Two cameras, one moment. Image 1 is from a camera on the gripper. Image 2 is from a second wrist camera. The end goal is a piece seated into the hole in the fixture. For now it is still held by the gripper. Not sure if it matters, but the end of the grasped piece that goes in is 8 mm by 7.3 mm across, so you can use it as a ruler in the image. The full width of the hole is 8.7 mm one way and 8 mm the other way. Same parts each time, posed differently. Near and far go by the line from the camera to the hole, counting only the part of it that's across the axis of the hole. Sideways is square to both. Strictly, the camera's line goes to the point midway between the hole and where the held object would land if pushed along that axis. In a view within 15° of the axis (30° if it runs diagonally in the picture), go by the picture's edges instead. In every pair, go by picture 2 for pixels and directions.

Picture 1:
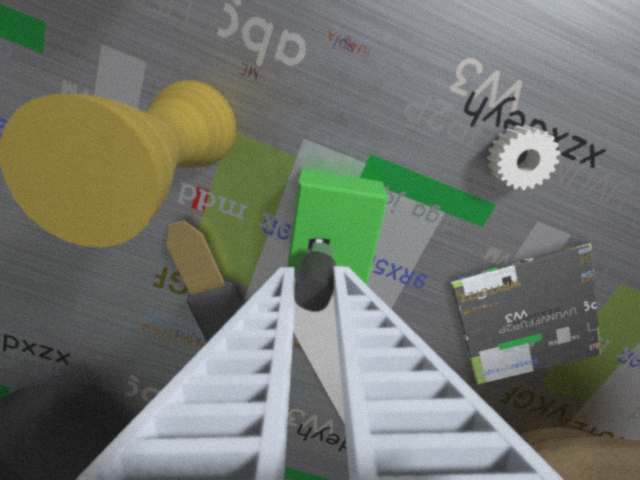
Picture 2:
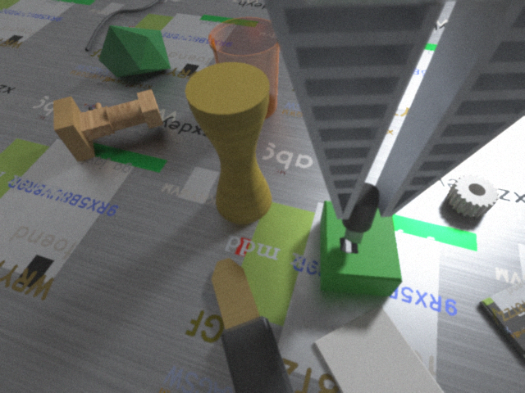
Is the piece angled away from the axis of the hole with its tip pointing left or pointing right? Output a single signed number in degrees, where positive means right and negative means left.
3.1
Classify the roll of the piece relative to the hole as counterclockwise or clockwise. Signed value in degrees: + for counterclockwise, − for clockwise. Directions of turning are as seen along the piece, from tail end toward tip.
-12.0
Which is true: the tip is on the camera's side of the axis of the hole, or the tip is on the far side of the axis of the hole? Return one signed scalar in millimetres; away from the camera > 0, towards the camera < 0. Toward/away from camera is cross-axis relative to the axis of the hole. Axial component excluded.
1.7
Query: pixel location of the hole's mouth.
[348, 244]
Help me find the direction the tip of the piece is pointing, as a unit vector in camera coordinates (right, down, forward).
[0.09, 0.58, 0.81]

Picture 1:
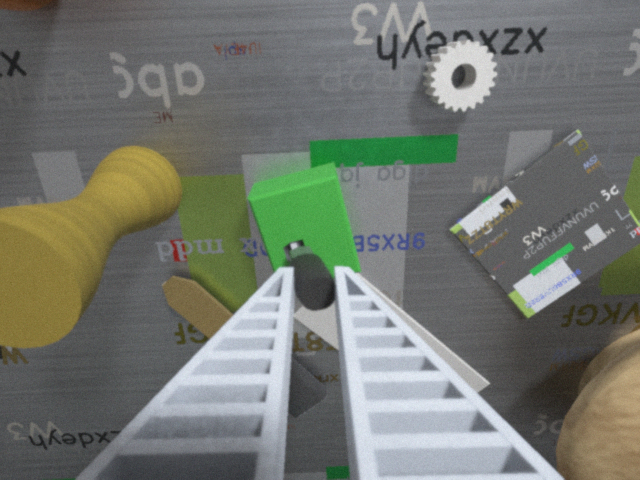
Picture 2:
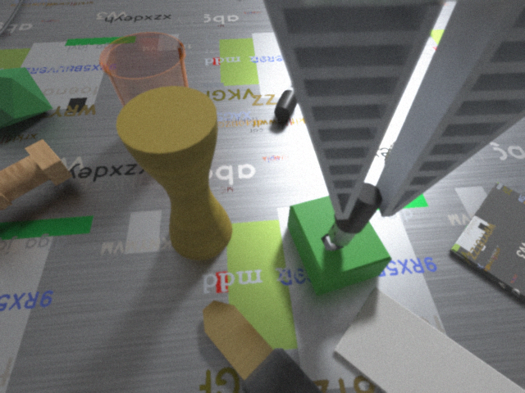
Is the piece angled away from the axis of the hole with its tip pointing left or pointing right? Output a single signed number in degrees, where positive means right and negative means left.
-8.4
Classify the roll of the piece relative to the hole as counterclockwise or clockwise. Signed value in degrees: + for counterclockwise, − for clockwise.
-14.5
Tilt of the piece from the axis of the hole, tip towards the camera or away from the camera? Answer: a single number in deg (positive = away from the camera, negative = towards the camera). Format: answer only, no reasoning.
-10.0
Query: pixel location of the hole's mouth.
[331, 241]
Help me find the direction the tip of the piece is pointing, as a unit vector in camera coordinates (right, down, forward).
[-0.21, 0.64, 0.74]

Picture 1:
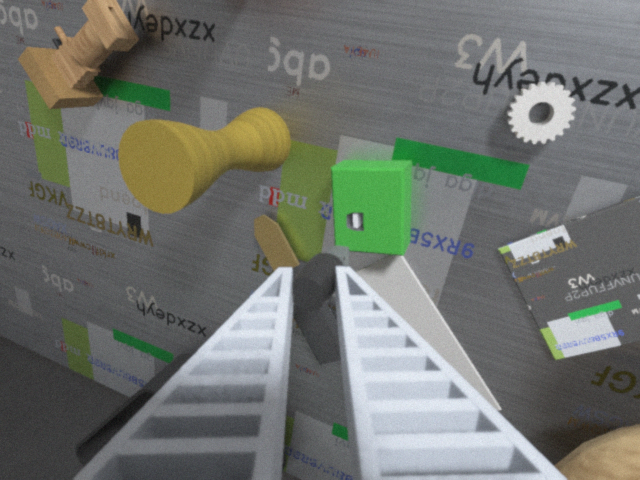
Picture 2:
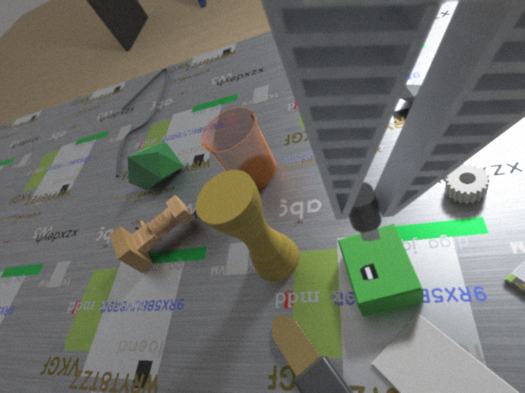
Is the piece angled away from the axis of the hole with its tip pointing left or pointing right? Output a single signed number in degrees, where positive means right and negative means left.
0.0
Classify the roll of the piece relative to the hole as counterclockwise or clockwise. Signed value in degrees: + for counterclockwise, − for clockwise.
-3.9
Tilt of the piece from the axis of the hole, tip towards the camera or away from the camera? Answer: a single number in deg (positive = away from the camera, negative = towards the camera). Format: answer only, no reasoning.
0.0
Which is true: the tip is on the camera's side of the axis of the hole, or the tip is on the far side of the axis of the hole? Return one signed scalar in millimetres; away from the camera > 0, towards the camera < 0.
0.5
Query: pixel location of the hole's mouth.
[368, 272]
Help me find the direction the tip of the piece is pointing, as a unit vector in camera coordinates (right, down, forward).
[0.37, 0.55, 0.74]

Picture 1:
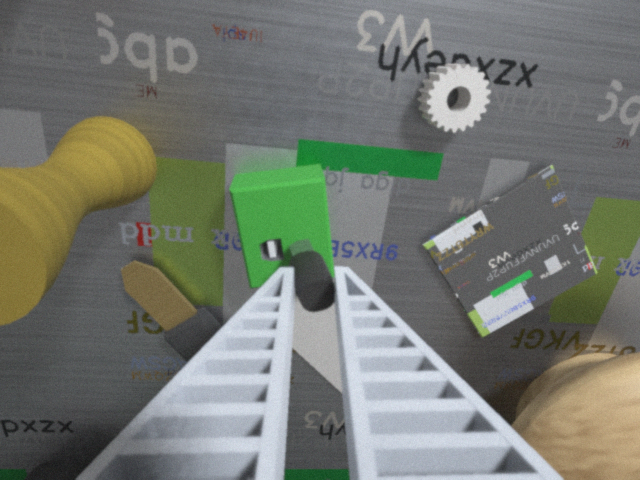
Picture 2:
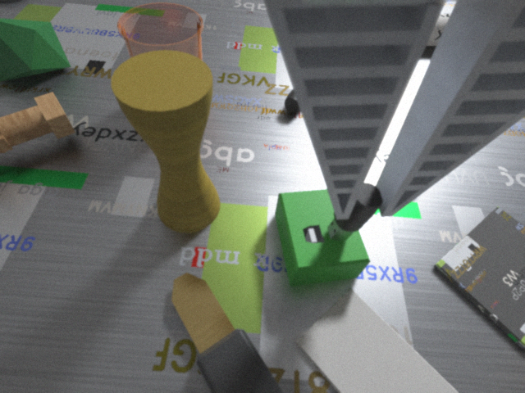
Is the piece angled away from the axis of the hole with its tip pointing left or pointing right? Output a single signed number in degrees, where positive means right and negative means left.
-7.5
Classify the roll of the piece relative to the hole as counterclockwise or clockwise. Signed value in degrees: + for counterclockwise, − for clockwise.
1.4
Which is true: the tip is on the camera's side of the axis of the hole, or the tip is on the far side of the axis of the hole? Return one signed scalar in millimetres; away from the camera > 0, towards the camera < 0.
5.3
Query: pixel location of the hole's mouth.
[313, 234]
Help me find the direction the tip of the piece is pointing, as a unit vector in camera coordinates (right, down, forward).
[-0.21, 0.55, 0.81]
